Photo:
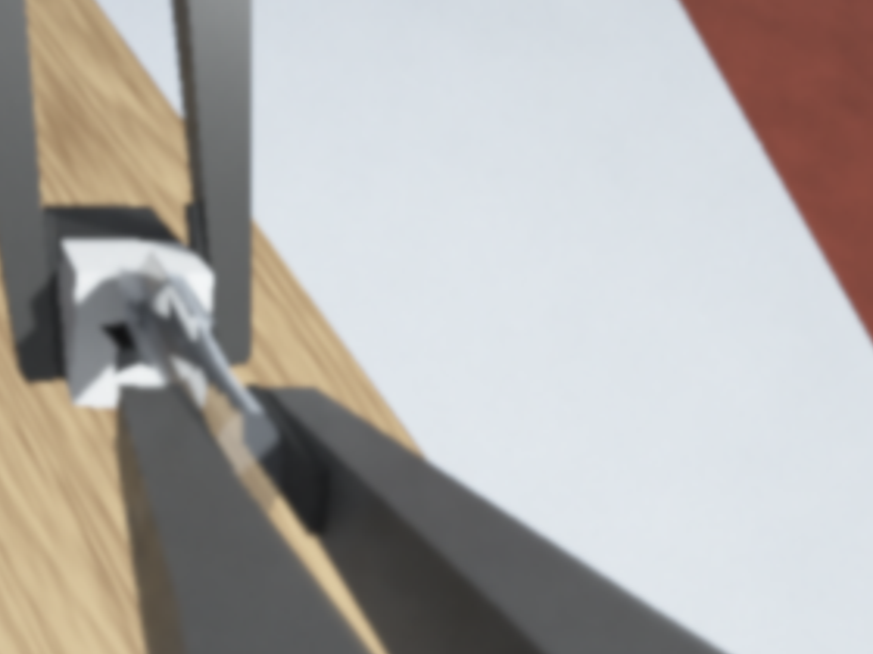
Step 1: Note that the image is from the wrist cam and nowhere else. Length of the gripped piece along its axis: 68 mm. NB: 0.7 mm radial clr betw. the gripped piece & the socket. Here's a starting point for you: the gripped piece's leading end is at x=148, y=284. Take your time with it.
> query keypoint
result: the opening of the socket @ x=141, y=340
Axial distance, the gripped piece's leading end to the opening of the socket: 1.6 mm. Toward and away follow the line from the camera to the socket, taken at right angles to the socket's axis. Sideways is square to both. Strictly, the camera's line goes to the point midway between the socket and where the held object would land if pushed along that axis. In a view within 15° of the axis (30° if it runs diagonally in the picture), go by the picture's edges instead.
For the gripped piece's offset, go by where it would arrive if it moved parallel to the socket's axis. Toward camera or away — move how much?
7.4 mm away from the camera.

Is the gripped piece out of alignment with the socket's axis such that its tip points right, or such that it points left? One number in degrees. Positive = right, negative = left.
+2.2

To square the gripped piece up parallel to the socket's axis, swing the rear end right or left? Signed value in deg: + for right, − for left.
+2.2

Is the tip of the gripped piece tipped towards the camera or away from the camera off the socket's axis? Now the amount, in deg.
towards, 0.7°
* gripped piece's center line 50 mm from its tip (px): x=211, y=408
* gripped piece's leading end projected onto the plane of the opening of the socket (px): x=146, y=281
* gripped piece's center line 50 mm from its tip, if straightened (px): x=223, y=394
